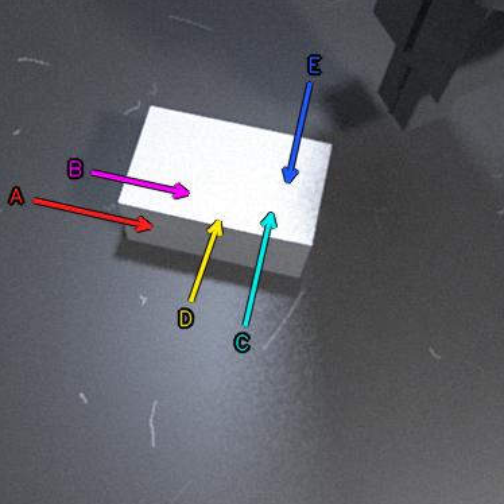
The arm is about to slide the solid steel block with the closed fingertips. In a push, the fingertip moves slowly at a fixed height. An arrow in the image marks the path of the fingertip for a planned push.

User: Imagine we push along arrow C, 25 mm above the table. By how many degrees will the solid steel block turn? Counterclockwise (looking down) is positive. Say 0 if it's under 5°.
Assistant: 27
